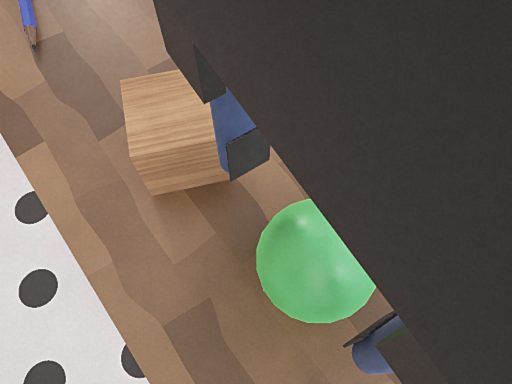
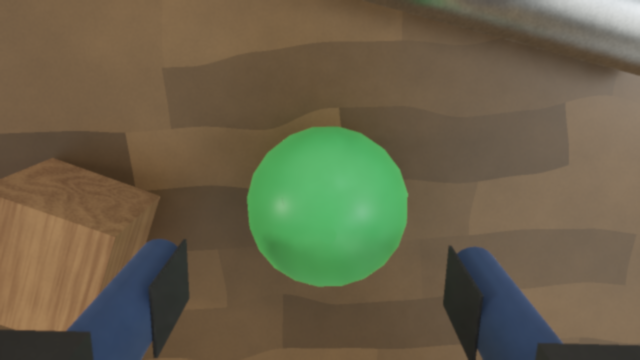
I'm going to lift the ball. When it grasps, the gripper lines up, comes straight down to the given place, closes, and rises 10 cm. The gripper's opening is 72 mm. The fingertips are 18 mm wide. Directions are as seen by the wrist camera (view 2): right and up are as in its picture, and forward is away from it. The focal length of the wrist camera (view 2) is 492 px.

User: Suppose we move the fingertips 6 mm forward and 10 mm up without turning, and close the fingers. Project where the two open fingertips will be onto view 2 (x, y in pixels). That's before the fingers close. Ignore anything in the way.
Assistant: (194, 231) and (440, 237)

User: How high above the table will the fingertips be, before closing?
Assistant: 49 mm

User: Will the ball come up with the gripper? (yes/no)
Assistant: no
